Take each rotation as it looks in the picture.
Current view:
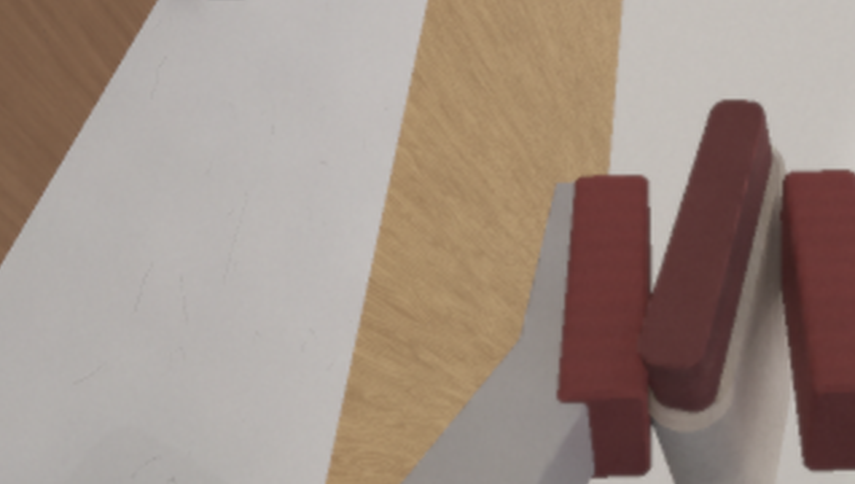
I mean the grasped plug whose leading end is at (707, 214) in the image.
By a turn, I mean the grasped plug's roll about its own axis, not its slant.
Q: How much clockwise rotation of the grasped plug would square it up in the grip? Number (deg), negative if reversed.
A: -17
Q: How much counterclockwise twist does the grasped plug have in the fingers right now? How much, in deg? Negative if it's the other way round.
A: -17
